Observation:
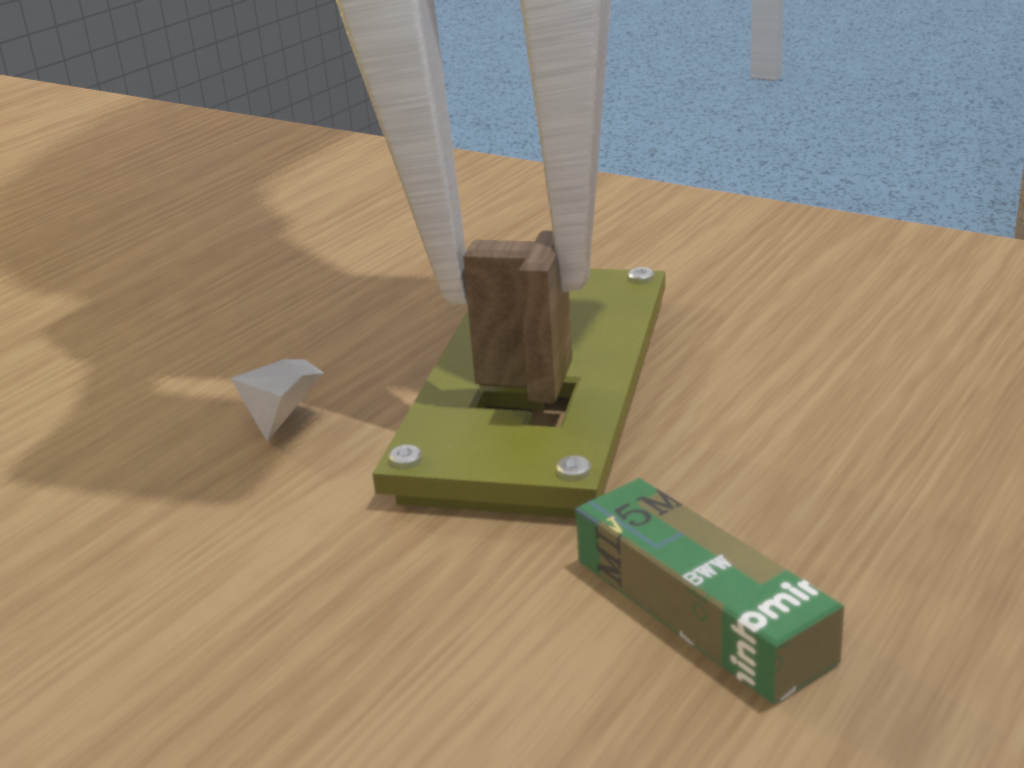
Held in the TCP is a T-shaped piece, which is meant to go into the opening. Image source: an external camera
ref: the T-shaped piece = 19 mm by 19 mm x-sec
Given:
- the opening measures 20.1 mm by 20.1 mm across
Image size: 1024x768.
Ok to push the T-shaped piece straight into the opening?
Yes. It's lined up and straight, so push it straight in.
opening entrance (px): (522, 398)
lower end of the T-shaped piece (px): (521, 382)
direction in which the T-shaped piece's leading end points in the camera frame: [0.07, 0.87, 0.49]
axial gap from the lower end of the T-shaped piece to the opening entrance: 0.42 cm
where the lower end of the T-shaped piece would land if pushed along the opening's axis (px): (523, 398)
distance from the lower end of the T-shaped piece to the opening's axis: 0.00 cm
